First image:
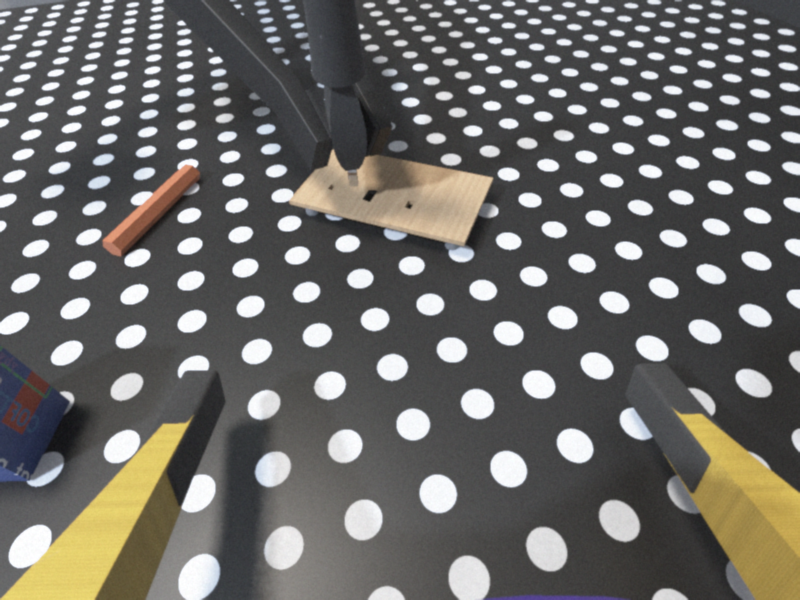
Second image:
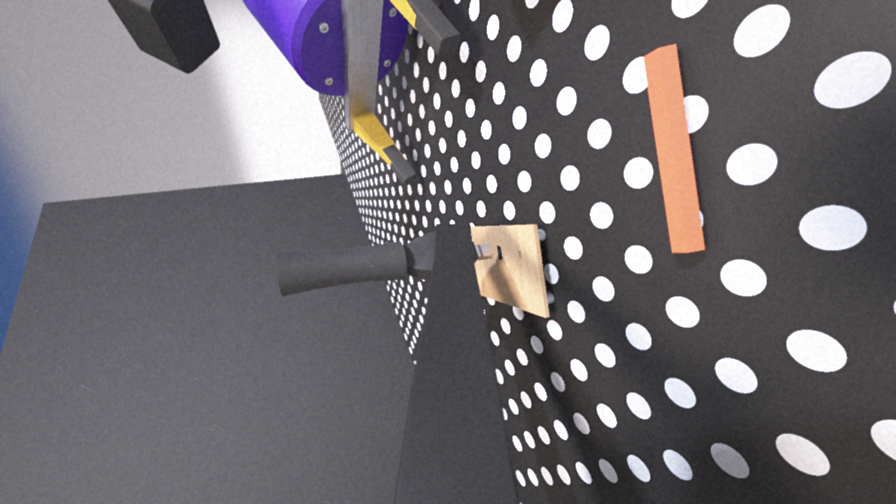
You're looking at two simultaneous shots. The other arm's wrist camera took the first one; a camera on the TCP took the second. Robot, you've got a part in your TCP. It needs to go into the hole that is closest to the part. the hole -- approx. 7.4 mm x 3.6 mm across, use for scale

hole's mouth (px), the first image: [369, 195]
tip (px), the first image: [353, 180]
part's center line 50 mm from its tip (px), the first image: [334, 35]
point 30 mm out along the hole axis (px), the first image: [362, 118]
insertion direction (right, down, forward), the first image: [0.03, 0.64, 0.77]
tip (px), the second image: [490, 250]
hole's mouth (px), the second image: [499, 252]
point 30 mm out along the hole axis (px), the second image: [442, 267]
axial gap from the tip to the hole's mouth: 7.5 mm
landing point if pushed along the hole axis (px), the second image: [504, 247]
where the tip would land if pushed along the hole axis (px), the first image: [355, 197]
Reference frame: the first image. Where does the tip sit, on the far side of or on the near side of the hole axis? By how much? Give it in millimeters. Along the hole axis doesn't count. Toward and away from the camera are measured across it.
near side, 0.4 mm
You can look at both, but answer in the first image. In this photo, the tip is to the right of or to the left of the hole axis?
left
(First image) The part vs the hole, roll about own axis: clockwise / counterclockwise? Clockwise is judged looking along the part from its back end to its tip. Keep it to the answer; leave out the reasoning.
counterclockwise
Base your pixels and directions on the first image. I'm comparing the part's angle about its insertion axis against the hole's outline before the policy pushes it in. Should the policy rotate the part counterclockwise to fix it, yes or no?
No.
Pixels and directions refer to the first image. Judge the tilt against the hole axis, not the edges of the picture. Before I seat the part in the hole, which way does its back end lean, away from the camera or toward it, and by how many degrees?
Toward the camera, by 7.0 degrees.
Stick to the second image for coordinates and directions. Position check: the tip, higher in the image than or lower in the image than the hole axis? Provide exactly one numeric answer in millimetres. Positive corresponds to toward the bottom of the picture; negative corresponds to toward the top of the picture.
-2.1
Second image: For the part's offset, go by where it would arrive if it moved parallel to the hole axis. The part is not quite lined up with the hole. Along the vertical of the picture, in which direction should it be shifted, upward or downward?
Downward
